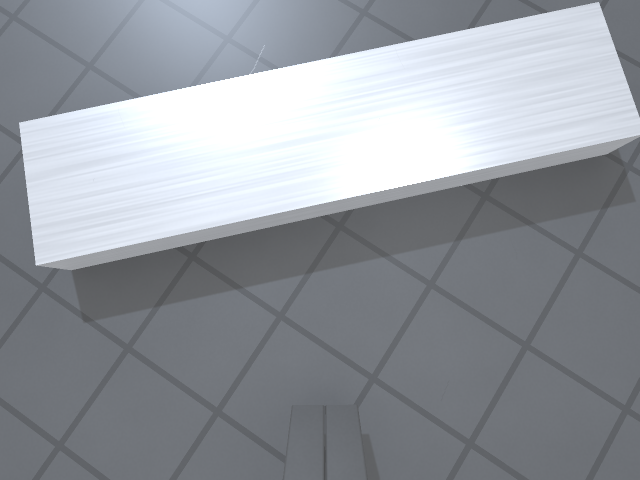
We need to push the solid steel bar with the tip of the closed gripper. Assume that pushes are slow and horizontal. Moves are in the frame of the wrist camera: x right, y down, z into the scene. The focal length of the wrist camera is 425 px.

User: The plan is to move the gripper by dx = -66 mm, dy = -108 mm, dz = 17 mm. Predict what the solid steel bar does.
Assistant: It slides, and turns clockwise by about 35° (seen from above).

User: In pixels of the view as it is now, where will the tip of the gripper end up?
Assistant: (124, 66)

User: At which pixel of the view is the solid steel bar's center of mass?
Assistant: (328, 139)

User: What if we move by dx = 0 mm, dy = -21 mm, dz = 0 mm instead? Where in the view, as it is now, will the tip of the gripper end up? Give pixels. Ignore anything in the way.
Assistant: (324, 345)
